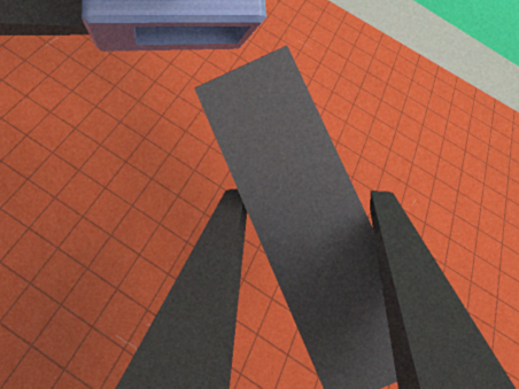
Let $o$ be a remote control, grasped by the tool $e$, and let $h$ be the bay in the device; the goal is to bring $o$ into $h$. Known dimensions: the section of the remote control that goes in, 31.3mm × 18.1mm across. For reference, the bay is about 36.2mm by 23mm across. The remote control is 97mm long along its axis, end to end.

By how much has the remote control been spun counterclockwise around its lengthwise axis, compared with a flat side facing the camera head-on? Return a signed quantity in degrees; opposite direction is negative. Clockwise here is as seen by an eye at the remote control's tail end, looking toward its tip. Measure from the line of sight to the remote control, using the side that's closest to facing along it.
5

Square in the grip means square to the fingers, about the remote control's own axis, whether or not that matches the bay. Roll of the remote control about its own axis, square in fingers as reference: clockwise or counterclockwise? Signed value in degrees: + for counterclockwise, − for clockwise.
-2

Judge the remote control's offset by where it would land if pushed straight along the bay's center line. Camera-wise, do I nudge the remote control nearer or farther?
farther

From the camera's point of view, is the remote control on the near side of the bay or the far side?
The near side.

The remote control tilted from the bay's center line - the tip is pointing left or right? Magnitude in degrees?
Left, 20°

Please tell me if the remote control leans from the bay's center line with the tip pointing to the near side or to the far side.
Near side

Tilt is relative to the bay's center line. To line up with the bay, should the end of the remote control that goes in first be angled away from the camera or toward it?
away

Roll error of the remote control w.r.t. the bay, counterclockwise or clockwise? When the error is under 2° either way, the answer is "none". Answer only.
Counterclockwise

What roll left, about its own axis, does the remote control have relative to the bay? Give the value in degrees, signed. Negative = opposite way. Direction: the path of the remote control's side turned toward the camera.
20

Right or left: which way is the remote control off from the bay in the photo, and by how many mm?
Right, 16.7 mm

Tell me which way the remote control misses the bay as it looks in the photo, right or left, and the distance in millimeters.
Right, 16.7 millimeters

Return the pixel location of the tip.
[243, 67]

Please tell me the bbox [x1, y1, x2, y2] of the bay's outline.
[133, 26, 251, 44]

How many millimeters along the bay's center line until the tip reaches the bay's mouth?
12.3 mm

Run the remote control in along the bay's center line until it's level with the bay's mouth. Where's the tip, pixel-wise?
[241, 31]

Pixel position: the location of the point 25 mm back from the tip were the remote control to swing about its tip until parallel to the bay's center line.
[248, 146]

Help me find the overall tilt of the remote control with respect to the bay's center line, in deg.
21°
